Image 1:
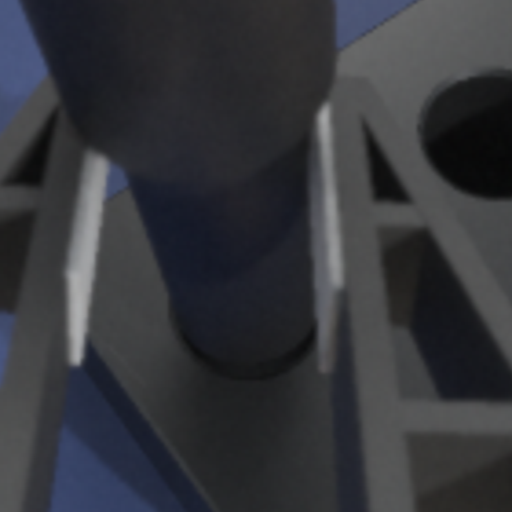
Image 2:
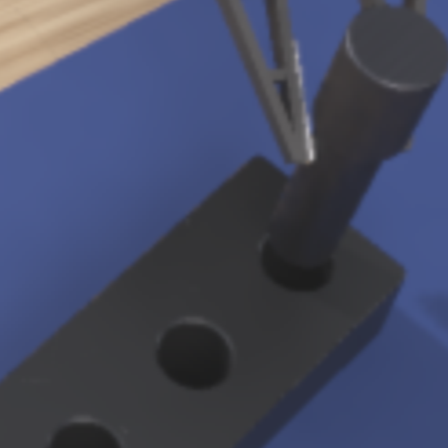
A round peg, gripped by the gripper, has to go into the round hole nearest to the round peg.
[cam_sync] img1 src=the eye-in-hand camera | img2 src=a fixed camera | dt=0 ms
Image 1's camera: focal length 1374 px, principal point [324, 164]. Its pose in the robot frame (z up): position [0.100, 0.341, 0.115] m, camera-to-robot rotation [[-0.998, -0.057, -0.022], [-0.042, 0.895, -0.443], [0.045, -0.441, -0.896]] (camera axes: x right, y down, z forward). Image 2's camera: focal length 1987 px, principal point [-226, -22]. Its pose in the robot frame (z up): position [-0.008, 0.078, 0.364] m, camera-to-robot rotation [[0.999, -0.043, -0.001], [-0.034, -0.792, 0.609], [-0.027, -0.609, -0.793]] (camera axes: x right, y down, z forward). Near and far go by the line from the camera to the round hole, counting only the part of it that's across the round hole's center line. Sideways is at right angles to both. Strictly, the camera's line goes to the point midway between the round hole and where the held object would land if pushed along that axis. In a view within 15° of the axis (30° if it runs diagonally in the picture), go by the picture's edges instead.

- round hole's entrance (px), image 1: [249, 302]
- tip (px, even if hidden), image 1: [249, 299]
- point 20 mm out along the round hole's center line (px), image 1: [248, 225]
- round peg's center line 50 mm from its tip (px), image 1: [192, 37]
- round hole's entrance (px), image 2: [297, 258]
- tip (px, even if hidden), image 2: [299, 241]
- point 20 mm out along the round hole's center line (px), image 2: [314, 211]
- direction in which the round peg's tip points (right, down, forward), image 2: [-0.05, 0.61, 0.79]
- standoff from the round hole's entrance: 4.9 mm
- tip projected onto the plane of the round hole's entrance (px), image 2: [295, 252]
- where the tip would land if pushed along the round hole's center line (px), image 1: [249, 315]

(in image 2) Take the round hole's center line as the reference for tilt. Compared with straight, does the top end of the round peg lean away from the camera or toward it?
away

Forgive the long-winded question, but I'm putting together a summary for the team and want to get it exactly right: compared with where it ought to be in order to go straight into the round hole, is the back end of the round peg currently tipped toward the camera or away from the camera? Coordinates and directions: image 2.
Away

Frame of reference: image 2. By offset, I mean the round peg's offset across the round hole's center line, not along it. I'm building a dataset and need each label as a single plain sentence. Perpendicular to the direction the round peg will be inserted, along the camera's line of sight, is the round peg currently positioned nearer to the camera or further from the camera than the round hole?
It is positioned further from the camera.

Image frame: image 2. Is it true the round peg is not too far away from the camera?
No

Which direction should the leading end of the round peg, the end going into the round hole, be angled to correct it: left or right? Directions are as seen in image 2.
right
